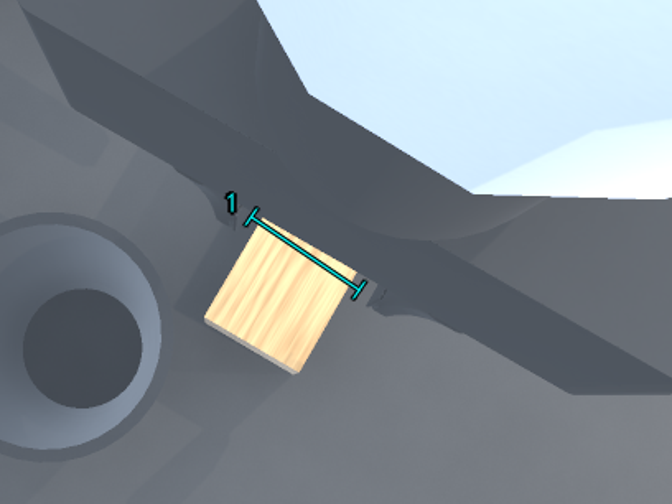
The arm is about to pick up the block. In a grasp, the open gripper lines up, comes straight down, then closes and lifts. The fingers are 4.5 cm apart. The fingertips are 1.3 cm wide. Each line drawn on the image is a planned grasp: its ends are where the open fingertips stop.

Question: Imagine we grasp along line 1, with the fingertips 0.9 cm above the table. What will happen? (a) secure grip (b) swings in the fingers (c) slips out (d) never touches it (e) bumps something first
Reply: a
